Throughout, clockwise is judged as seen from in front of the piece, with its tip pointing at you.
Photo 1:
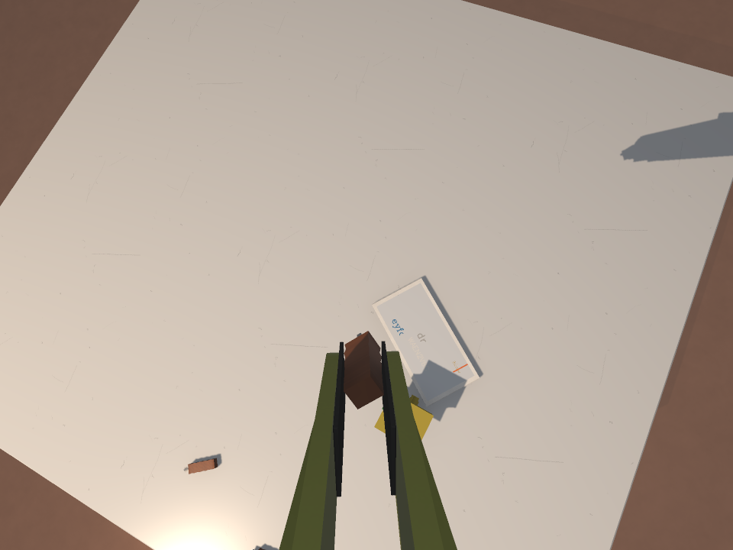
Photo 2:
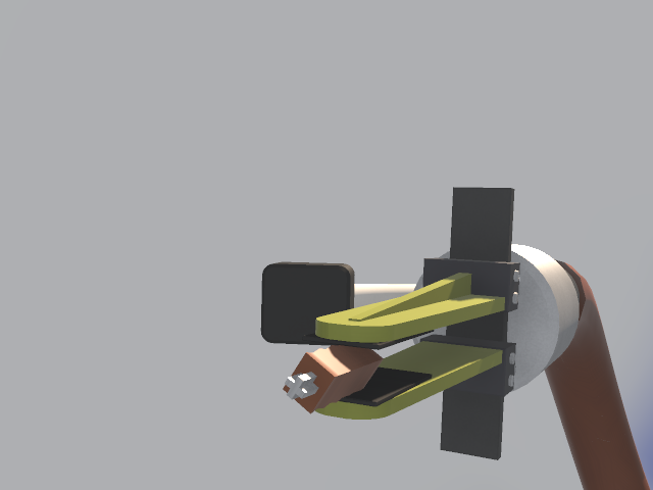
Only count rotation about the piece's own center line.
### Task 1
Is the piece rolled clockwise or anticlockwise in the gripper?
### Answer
Clockwise
